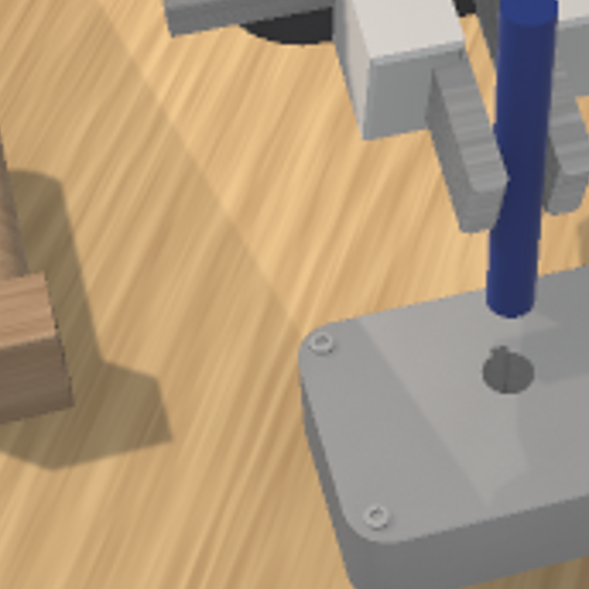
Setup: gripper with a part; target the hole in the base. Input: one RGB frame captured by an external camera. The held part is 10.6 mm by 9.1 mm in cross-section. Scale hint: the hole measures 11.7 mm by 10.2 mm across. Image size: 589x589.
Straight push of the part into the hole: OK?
Yes. It's lined up and straight, so push it straight in.

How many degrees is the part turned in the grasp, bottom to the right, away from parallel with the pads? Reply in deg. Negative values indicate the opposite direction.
0
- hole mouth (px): x=508, y=372
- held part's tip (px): x=510, y=298
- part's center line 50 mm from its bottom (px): x=522, y=103
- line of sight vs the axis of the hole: 37°
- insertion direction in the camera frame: [0.00, 0.65, 0.76]
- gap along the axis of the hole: 22.5 mm
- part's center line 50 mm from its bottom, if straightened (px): x=522, y=104
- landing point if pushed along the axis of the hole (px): x=506, y=372
